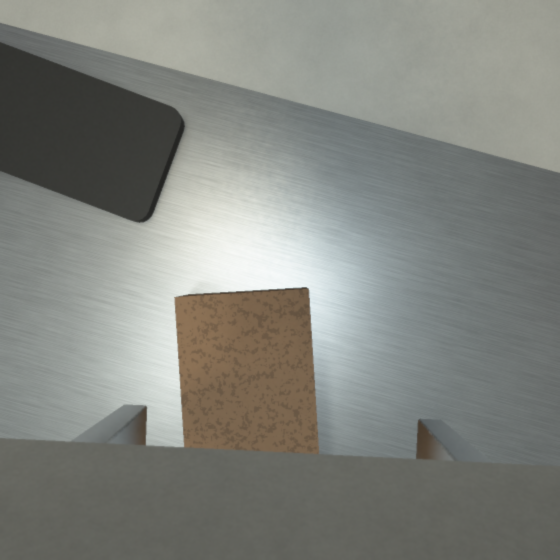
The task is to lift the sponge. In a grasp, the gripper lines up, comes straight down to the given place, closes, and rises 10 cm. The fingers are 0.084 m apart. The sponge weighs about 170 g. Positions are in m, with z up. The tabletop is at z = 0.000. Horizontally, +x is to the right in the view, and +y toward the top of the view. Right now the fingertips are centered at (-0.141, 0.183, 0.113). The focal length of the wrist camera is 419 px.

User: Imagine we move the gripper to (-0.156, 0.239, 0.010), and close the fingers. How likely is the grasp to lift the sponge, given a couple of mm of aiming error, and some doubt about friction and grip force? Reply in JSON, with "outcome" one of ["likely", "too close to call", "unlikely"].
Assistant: {"outcome": "unlikely"}

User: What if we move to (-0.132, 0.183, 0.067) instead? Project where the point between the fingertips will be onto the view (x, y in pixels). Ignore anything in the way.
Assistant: (303, 399)

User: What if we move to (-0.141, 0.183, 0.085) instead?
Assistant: (281, 414)

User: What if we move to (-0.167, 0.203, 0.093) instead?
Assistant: (208, 365)

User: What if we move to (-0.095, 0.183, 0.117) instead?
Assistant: (433, 449)

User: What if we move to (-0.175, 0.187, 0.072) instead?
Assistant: (198, 392)

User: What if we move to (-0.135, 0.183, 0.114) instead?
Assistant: (298, 446)

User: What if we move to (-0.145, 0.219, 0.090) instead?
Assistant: (271, 321)

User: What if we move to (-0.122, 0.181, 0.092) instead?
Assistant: (334, 425)
